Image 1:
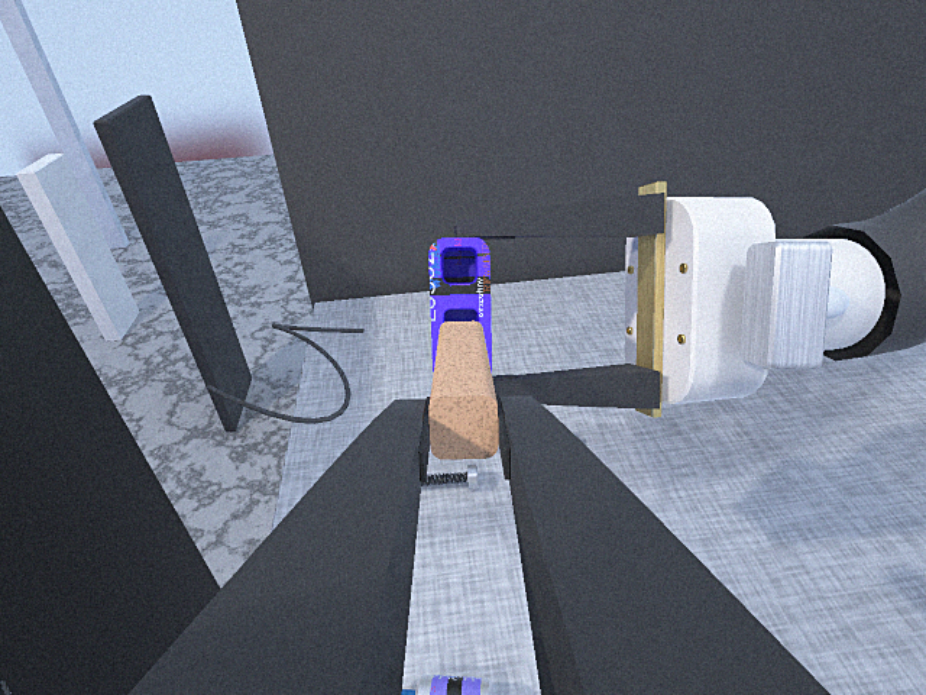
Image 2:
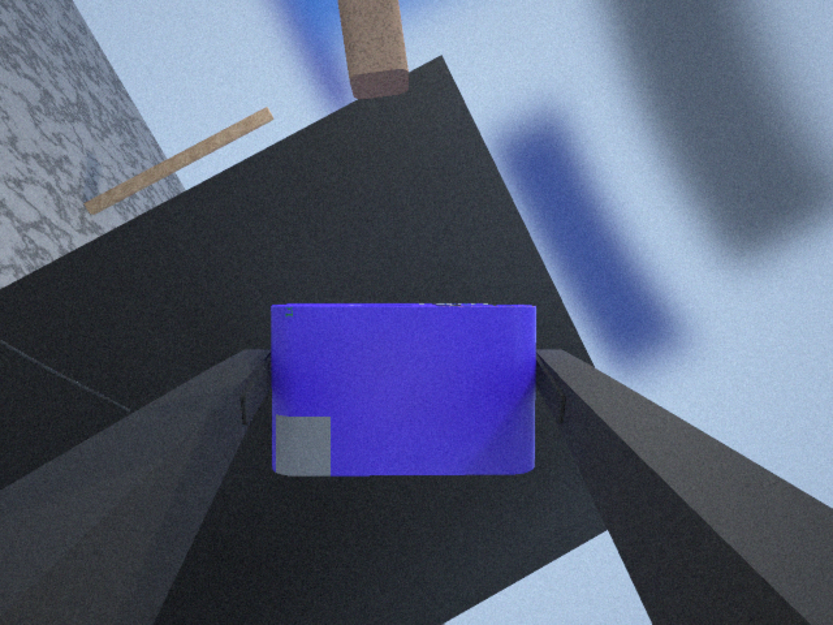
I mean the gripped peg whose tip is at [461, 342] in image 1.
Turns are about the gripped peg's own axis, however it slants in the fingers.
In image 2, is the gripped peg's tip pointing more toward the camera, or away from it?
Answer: Toward
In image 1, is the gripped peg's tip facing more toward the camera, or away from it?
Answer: Away
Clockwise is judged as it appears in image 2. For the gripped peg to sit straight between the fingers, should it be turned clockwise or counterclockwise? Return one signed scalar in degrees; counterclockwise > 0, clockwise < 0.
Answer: 0
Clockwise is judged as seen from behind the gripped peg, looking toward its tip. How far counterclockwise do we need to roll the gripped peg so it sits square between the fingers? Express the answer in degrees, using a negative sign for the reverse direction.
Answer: 0
